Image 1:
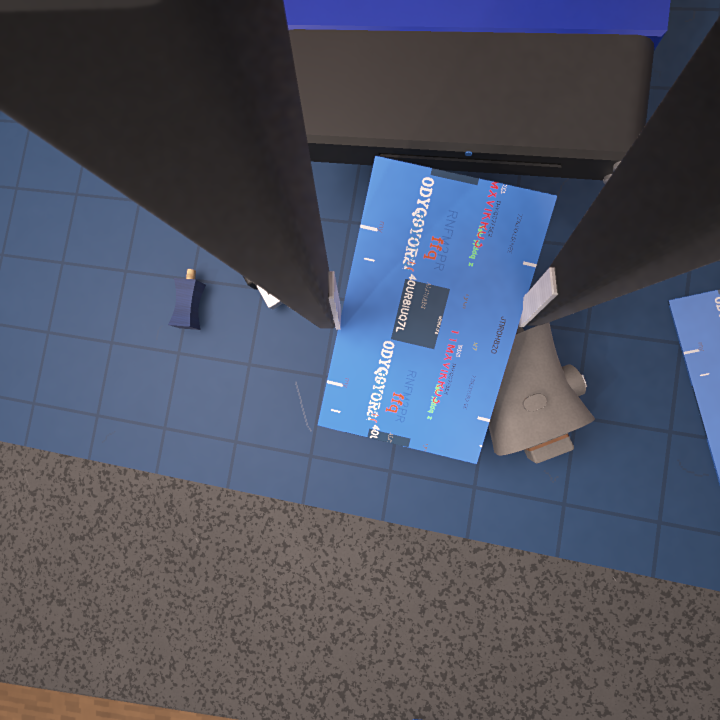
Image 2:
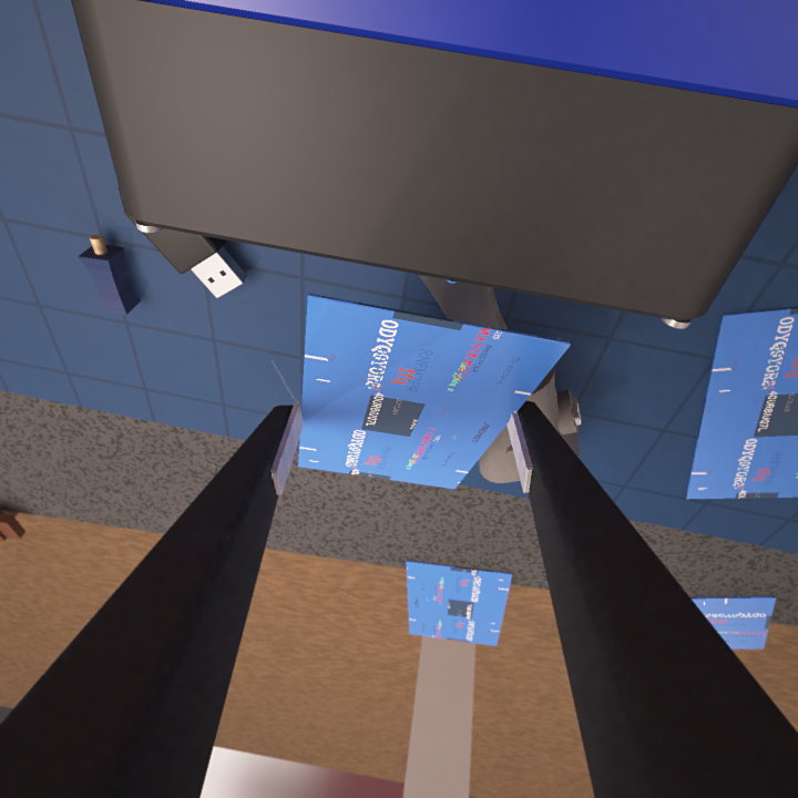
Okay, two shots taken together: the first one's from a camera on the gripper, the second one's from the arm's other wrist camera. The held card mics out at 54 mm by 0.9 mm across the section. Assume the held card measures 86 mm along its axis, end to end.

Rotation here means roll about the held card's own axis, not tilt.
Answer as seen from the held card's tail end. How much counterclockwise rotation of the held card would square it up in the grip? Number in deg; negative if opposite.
-4
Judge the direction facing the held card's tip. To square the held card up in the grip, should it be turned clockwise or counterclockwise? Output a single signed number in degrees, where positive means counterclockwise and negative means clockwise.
4
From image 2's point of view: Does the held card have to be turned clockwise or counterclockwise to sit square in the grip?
Counterclockwise
